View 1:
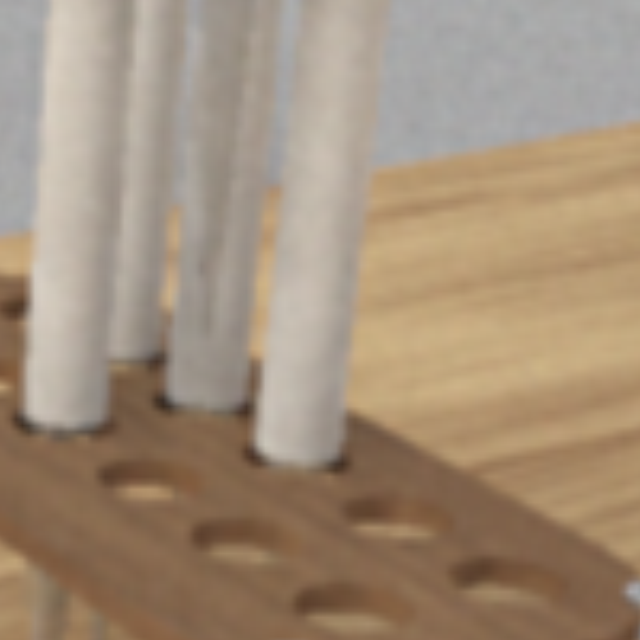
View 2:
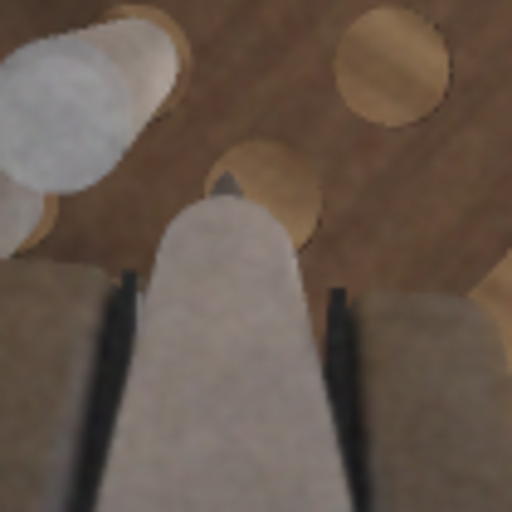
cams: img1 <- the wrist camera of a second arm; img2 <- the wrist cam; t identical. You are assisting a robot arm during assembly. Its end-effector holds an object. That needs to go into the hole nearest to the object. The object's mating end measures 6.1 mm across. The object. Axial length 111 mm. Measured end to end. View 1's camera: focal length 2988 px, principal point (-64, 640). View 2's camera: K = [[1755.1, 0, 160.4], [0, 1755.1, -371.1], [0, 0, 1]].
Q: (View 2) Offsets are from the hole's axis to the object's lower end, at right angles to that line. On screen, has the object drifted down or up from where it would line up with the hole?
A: Up
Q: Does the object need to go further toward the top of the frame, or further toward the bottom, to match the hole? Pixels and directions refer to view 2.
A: Further toward the bottom
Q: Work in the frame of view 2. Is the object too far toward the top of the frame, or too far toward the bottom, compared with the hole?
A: Too far toward the top
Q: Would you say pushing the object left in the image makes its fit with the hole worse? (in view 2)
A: Yes
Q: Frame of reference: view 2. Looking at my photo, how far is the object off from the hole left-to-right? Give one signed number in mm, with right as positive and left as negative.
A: -3 mm
